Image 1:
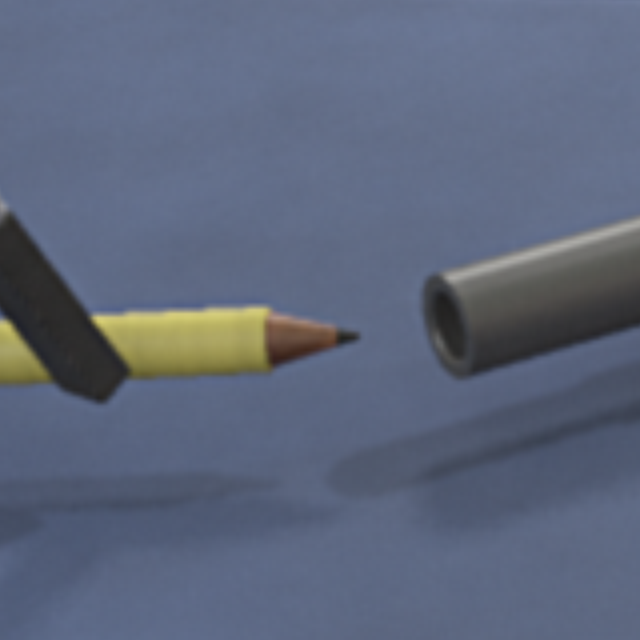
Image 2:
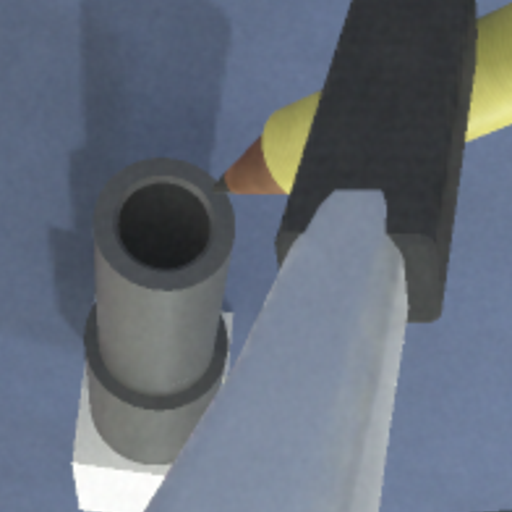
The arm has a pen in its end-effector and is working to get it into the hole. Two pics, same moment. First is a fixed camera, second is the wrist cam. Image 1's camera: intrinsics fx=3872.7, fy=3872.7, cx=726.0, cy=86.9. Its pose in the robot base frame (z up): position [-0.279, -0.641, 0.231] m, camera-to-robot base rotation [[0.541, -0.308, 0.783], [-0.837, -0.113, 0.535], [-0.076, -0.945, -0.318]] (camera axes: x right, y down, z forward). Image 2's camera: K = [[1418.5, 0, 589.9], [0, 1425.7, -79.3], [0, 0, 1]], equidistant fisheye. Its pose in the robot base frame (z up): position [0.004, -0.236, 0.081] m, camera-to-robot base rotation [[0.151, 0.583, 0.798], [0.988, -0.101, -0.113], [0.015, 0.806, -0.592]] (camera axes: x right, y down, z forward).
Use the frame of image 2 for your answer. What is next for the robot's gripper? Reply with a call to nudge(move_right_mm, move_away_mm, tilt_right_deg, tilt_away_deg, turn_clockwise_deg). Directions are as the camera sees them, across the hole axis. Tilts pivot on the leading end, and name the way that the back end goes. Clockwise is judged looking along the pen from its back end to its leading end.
nudge(-5.2, 0.3, -35, 0, 0)
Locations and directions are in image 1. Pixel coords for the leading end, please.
[360, 336]
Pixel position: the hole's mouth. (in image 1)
[447, 327]
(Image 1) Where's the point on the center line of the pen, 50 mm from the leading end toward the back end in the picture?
[28, 352]
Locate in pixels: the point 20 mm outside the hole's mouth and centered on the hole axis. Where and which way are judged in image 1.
[326, 362]
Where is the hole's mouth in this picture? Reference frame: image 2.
[164, 223]
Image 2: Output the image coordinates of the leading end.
[216, 188]
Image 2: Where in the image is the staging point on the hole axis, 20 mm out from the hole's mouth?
[170, 145]
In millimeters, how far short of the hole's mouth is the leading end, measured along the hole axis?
11.8 mm
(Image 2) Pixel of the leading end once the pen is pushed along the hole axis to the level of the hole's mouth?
[209, 231]
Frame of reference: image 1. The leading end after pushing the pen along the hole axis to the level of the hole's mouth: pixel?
[431, 315]
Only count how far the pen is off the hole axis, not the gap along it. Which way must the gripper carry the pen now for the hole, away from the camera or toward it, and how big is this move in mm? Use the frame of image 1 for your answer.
Toward the camera, 4.6 mm.
